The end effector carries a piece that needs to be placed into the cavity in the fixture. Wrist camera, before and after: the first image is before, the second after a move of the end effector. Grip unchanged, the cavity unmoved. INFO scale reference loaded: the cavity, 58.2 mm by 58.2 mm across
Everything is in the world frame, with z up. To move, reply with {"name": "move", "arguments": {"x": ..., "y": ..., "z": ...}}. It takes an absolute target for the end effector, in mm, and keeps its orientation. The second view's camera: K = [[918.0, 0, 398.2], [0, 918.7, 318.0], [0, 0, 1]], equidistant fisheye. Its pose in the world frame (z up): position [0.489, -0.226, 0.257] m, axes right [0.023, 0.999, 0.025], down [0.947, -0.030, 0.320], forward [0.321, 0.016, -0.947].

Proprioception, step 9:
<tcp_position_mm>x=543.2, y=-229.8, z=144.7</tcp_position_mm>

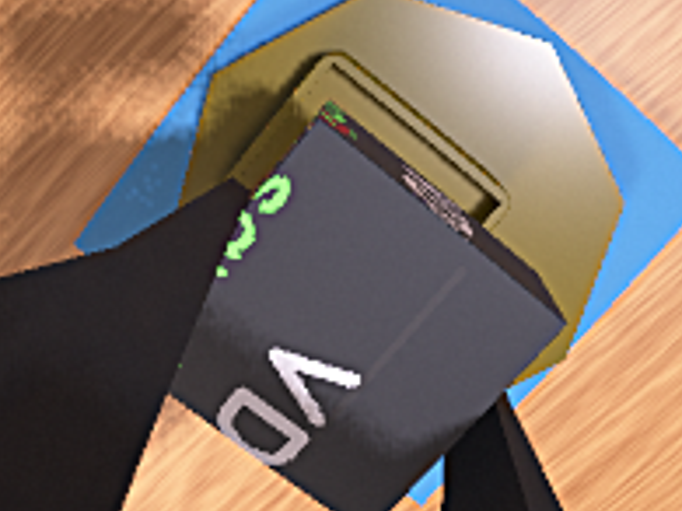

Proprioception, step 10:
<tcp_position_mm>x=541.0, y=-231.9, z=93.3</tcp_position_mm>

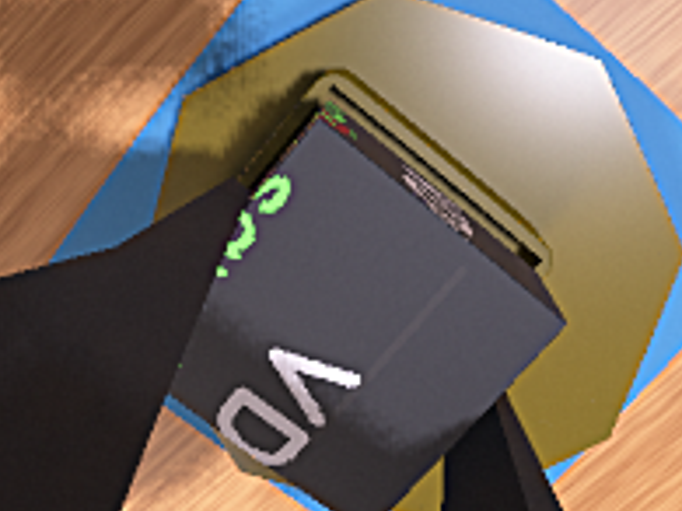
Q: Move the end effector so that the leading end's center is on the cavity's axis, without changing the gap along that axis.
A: {"name": "move", "arguments": {"x": 540.9, "y": -231.4, "z": 93.3}}
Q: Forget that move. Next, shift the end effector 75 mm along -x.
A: {"name": "move", "arguments": {"x": 466.0, "y": -231.9, "z": 93.3}}
